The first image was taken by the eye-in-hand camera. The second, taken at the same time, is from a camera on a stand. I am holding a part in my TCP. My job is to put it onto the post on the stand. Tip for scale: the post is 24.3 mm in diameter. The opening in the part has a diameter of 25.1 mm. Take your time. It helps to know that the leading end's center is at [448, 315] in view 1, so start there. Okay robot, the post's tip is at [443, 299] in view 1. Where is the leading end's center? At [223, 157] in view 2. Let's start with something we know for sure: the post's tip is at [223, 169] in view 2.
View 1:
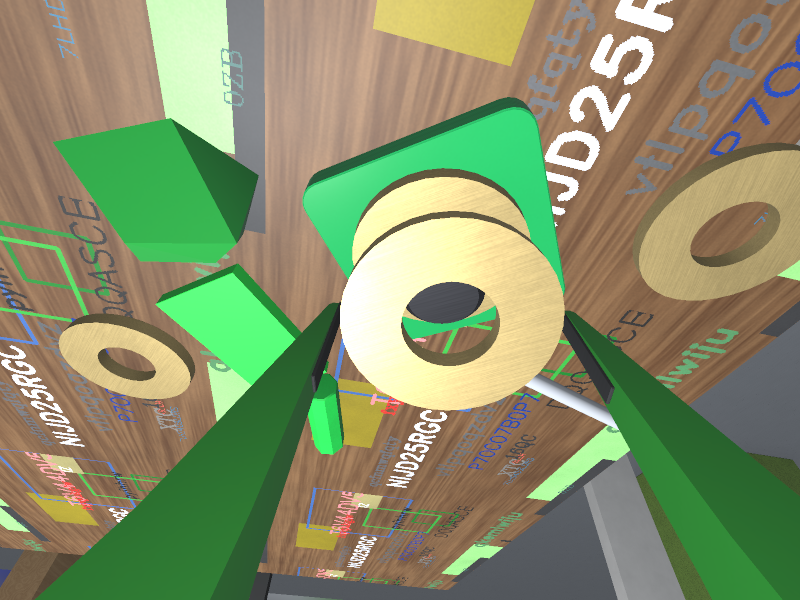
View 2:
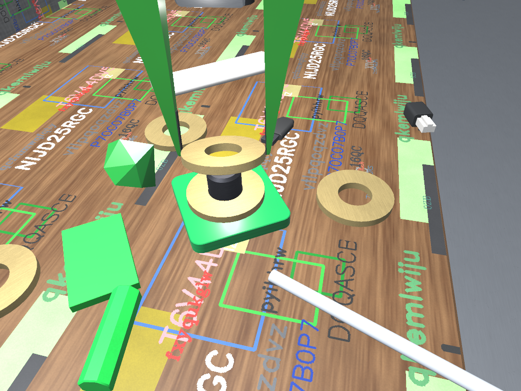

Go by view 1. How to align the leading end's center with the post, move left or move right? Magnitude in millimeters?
1 mm left
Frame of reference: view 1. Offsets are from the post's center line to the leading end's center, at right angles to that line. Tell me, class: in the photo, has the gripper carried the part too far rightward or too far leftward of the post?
It has carried it too far rightward.
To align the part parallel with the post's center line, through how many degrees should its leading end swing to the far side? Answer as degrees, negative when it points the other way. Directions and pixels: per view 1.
-14.7
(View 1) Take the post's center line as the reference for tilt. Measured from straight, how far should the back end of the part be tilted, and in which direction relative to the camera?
14.7°, away from the camera
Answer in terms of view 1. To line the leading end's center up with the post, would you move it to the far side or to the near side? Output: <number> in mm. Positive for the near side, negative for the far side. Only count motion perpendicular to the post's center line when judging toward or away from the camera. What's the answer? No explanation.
-2
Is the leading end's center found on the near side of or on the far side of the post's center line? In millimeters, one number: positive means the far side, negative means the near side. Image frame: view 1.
-2
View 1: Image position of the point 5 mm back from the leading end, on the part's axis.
[449, 324]
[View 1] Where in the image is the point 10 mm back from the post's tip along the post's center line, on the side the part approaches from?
[444, 324]
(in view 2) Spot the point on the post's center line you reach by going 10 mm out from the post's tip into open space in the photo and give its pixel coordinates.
[222, 157]
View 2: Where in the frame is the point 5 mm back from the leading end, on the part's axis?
[223, 150]
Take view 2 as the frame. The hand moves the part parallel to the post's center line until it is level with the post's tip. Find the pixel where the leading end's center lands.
[224, 167]
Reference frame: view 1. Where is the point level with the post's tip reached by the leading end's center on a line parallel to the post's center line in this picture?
[446, 294]
